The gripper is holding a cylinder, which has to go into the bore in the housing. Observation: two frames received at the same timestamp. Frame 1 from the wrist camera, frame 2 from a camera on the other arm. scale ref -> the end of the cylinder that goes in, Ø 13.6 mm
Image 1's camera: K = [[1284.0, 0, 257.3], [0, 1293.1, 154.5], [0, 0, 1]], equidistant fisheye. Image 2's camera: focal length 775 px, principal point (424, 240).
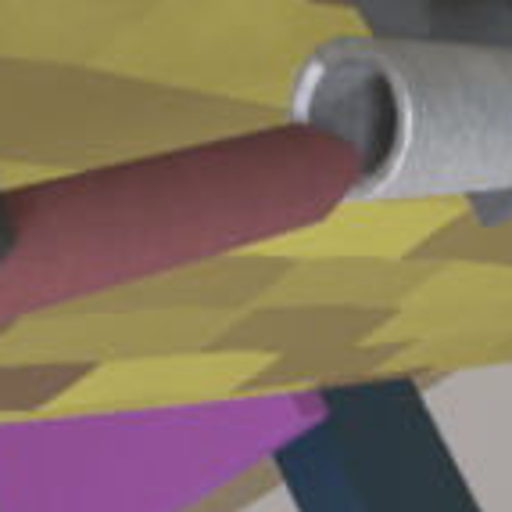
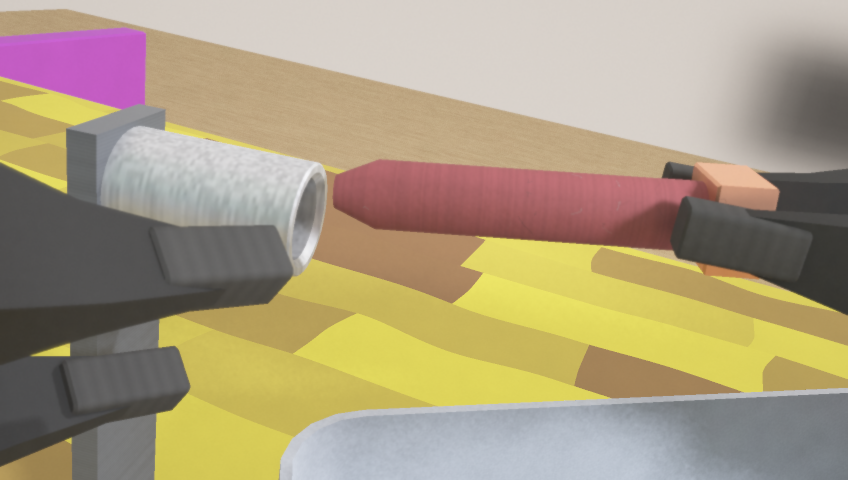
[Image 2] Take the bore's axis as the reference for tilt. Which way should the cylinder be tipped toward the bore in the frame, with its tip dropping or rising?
rising
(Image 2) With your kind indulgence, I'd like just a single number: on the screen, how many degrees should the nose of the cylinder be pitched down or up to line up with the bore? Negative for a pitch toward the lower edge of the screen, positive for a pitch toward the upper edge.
+8°
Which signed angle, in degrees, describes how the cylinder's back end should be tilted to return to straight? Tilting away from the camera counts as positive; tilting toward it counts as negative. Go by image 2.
-4°
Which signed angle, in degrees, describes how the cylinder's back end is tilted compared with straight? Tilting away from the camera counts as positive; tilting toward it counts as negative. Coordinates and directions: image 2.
+4°
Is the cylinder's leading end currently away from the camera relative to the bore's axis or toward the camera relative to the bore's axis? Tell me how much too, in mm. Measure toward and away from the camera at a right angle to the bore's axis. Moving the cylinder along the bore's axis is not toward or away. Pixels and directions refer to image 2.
2.2 mm toward
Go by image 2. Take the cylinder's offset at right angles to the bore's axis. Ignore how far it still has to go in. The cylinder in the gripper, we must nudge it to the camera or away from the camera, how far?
Away from the camera, 2.2 mm.
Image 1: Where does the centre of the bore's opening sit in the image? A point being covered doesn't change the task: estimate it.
(344, 118)
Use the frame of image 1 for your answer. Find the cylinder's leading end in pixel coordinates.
(344, 162)
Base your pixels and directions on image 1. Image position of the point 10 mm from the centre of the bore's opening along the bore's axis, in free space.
(295, 119)
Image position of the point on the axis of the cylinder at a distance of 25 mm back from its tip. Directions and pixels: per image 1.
(206, 200)
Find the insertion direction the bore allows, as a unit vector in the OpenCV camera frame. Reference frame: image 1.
[0.71, -0.03, 0.71]
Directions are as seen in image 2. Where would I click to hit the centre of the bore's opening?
(309, 220)
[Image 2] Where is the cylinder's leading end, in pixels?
(335, 191)
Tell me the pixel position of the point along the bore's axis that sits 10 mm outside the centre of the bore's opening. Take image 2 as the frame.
(357, 230)
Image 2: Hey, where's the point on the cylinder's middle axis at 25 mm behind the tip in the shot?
(463, 200)
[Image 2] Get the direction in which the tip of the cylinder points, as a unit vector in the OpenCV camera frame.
[-1.00, -0.07, 0.05]
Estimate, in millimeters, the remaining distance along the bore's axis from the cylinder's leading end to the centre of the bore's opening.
4.6 mm
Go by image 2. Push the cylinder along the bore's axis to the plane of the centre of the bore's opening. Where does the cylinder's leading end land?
(313, 186)
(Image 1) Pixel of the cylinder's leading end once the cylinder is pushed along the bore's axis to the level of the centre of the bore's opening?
(366, 161)
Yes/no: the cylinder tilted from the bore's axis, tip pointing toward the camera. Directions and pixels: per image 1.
Yes
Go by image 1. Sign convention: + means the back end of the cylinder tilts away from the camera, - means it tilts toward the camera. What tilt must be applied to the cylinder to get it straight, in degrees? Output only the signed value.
-2
